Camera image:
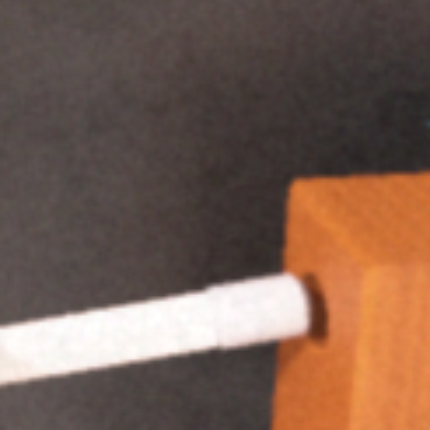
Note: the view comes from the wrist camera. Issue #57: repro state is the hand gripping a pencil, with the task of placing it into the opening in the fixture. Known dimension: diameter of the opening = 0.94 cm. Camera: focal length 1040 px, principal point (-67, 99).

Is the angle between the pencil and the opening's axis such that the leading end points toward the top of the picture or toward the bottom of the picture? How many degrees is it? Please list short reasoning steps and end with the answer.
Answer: Leading end at (303, 302)
30 mm back along its center line: (68, 343)
If it were straight, that would be at (66, 315)
The difference has a component of 28.7 px toward the bottom of the picture
At about 8.14 px/mm, that's 28.7 / 8.14 = 3.5 mm
Its tail end leans asin(3.5 / 30) = 7° that way, so its leading end points toward the top of the picture
Answer: Up, 7°
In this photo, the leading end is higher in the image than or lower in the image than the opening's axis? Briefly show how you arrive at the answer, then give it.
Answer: Leading end at (303, 302), opening at (312, 311)
Gap along the axis ≈ 0.5 mm
Pushed straight in, it lands at (307, 302)
Its miss has a component of 8.9 px toward the top of the picture
Scale that way ≈ 8.19 px/mm
Offset = 8.9 / 8.19 = 1.1 mm
Answer: Higher
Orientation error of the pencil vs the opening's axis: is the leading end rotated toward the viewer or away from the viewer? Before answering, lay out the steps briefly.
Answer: If it were straight, the pencil would be seen about 70° from end-on
It's seen about 74° from end-on
Its tail end leans 74 - 70 = 4° away from the viewer, so its leading end points toward the viewer
Answer: Toward
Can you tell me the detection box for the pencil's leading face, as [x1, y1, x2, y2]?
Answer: [295, 281, 311, 324]
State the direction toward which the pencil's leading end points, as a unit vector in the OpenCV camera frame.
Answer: [0.98, -0.18, -0.02]
